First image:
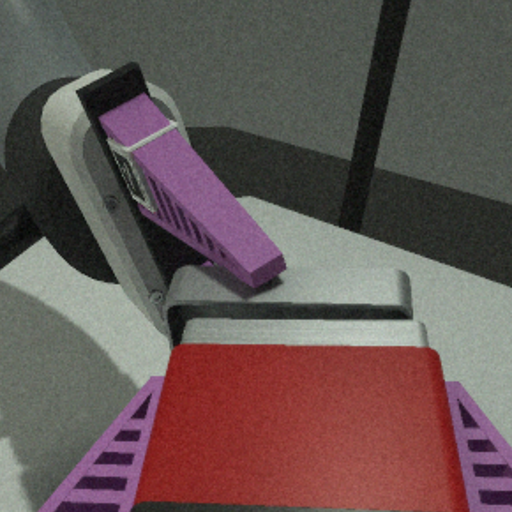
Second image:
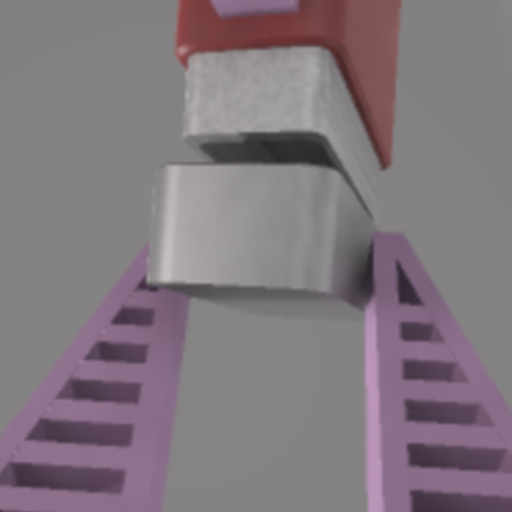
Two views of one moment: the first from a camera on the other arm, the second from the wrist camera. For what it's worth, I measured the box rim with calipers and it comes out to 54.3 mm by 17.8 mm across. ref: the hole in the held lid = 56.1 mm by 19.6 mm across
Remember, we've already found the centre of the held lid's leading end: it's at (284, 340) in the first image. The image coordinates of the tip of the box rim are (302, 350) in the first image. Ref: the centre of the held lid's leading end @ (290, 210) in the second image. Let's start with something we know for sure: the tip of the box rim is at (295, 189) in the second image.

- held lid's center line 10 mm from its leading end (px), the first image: (287, 313)
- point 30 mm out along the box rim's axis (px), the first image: (304, 276)
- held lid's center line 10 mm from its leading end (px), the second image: (284, 280)
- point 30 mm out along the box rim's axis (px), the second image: (282, 392)
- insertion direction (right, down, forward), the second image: [0.07, -1.00, 0.04]
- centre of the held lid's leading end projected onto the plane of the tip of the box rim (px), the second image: (292, 181)
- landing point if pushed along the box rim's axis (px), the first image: (283, 351)

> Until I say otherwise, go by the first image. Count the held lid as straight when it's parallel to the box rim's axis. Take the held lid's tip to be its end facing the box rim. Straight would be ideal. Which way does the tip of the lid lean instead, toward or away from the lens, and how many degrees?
Away from the lens, 1.6°

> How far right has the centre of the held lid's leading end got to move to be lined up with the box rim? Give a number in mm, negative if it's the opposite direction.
4

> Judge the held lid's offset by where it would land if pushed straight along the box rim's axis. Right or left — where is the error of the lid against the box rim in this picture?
Left

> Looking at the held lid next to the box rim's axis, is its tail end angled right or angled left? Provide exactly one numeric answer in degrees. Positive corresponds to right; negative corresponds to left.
2.4

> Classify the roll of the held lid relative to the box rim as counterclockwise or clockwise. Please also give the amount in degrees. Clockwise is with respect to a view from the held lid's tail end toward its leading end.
clockwise, 0.7 degrees

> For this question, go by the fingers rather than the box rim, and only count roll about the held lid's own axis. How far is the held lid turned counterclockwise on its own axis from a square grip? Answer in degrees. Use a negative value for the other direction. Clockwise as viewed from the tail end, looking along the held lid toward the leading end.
12.9
